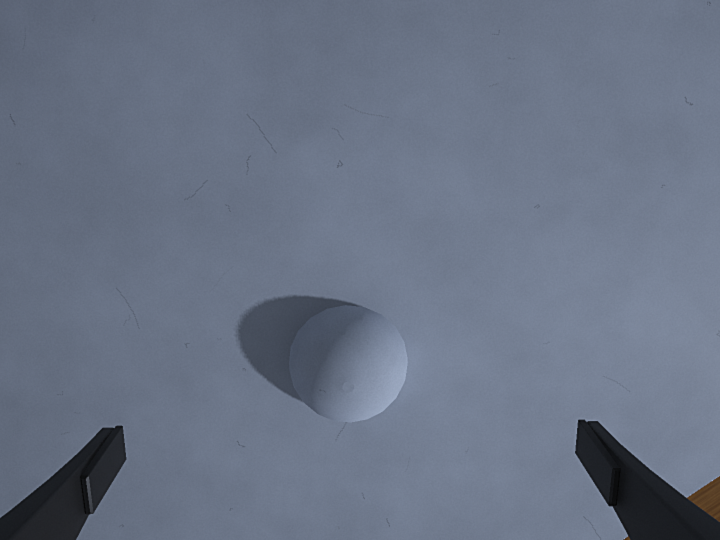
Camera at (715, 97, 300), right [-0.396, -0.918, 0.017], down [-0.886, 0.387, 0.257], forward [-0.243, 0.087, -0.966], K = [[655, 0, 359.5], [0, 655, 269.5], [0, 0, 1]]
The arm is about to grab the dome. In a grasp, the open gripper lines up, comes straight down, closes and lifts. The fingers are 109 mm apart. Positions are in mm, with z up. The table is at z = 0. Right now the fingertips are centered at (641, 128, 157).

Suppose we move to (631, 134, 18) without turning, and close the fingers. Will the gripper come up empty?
Yes

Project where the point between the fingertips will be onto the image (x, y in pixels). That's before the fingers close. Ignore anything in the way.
(348, 306)
